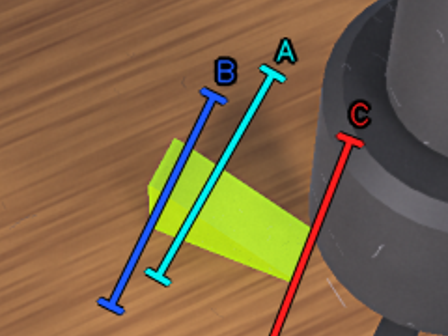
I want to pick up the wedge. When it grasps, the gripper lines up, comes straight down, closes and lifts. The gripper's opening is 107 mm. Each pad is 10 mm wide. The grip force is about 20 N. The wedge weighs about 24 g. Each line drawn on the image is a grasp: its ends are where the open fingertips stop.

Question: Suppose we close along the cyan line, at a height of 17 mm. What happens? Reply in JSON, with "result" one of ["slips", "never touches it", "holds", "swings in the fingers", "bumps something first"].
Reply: {"result": "holds"}
